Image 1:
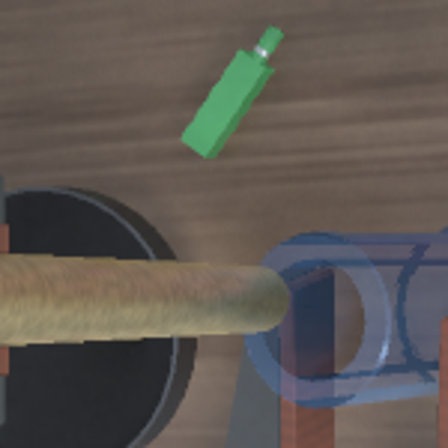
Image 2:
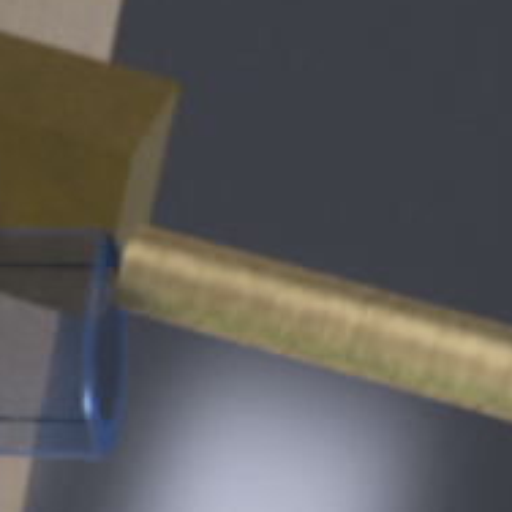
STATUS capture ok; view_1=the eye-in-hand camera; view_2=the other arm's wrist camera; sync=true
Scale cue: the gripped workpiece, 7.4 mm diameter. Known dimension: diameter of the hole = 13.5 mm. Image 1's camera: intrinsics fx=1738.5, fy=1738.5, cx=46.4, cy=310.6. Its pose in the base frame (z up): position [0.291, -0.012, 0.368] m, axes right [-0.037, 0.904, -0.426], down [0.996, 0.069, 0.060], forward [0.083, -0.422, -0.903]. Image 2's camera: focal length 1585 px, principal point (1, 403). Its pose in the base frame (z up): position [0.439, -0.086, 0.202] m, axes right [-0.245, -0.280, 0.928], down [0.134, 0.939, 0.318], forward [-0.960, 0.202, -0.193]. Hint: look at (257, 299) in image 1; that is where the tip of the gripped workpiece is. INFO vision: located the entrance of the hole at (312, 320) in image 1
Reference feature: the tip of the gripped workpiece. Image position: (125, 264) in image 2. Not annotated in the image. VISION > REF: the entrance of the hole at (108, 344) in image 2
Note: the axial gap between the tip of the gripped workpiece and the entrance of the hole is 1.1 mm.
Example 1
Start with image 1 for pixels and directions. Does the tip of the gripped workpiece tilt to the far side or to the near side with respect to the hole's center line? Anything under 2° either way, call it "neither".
Far side
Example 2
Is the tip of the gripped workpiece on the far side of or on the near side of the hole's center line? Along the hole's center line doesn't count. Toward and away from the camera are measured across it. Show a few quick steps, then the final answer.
Image 1: tip at (257, 299), hole at (312, 320)
Image 2: tip at (125, 264), hole at (108, 344)
Let g be the gap along the axis, d the offset away from image 1's camera, and s the offset downward in image 1
s ≈ -2.6 mm
In image 1 it looks 5.9 mm out along the axis: 0.55 g + 0.83 d + 0.01 s = 5.9
In image 2 it looks 1.3 mm out along the axis: 0.99 g - 0.04 d - 0.16 s = 1.3
Solving: g = 1.2 mm, d = 6.4 mm
Final answer: Far side
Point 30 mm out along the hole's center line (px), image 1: (140, 329)
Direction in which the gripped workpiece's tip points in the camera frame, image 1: [0.45, -0.01, 0.89]
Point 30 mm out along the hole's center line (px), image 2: (476, 351)
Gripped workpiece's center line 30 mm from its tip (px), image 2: (474, 363)
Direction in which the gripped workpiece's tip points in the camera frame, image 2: [-0.95, -0.28, 0.15]
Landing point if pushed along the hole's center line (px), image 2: (112, 264)
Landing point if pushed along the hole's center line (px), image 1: (263, 298)
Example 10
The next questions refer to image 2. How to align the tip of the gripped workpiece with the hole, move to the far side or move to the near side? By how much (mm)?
Near side, 1.3 mm
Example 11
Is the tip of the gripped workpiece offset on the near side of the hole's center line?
No
